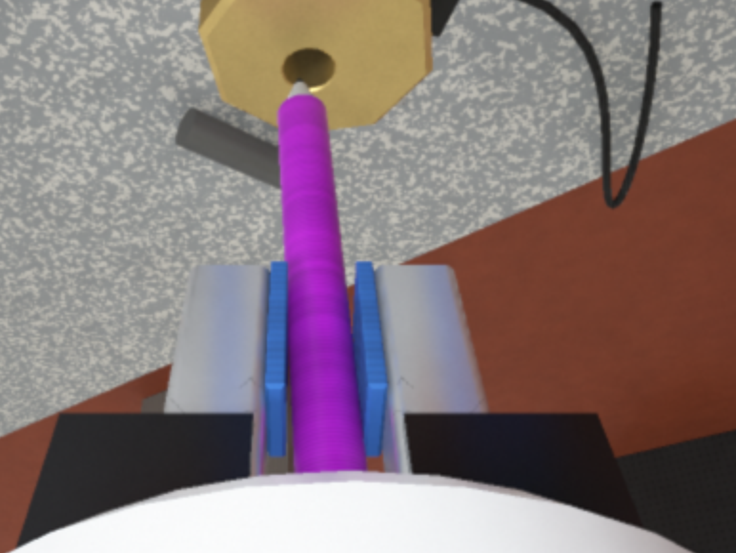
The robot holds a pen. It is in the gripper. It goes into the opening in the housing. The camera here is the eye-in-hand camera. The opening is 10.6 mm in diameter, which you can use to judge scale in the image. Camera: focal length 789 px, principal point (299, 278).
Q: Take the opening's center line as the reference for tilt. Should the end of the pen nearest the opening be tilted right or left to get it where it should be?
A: right
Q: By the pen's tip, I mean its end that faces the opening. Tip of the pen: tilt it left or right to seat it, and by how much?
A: Right by 2°
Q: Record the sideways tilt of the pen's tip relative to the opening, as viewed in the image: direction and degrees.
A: Left, 2°
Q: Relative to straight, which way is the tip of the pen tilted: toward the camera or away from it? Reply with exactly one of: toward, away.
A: away
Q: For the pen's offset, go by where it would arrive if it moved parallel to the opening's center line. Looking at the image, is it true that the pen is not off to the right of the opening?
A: Yes
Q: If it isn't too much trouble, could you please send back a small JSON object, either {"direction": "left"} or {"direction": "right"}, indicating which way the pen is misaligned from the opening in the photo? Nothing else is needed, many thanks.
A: {"direction": "left"}
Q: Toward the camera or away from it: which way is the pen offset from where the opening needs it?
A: Toward
